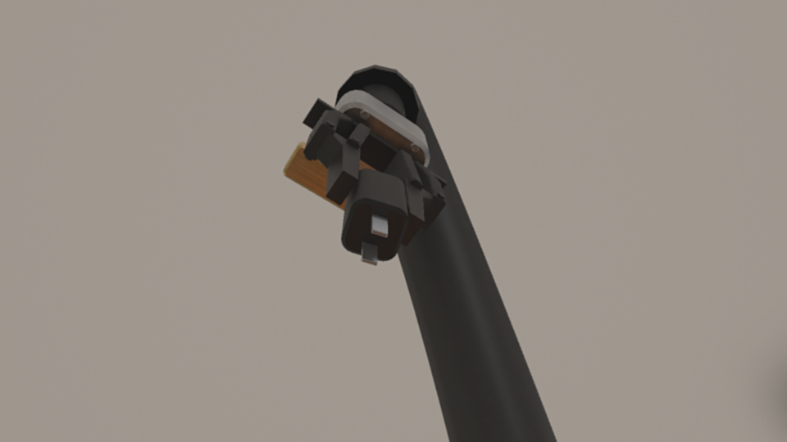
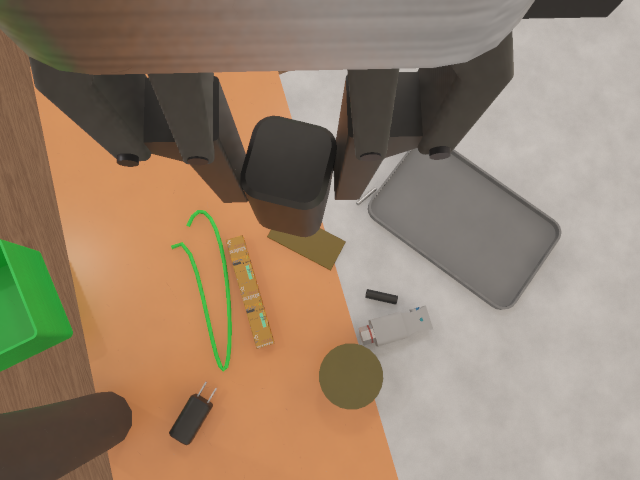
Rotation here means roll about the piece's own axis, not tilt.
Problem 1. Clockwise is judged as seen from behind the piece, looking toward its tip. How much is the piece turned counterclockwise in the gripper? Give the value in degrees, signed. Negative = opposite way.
-15
